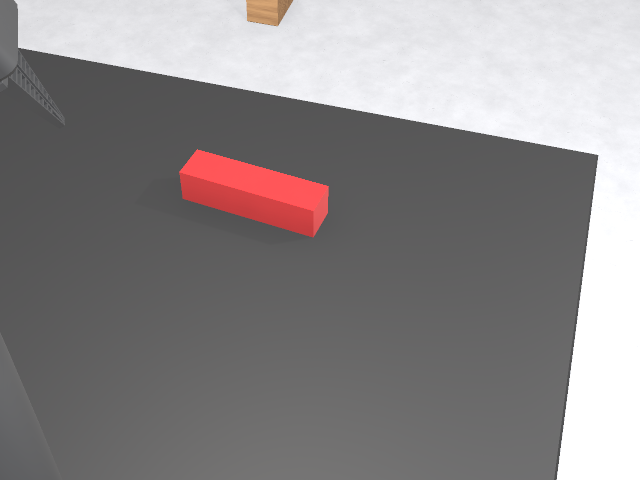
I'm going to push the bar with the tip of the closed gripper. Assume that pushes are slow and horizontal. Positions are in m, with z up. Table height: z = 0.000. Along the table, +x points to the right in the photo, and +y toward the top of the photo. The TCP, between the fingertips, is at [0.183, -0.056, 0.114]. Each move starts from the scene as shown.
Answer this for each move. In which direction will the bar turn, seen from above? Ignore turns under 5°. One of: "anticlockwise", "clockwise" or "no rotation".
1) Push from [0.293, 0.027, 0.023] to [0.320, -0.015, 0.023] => anticlockwise
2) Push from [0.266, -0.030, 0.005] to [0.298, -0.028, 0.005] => clockwise
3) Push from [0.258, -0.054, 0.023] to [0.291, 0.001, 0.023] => clockwise
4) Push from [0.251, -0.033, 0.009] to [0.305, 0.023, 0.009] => clockwise
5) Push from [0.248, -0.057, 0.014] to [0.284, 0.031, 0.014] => clockwise
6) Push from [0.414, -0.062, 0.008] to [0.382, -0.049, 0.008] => no rotation
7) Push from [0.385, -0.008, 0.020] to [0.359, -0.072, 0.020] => clockwise
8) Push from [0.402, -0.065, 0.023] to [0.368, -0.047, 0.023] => no rotation
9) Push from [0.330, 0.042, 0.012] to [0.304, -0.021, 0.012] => anticlockwise
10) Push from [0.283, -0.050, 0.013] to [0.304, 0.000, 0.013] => clockwise
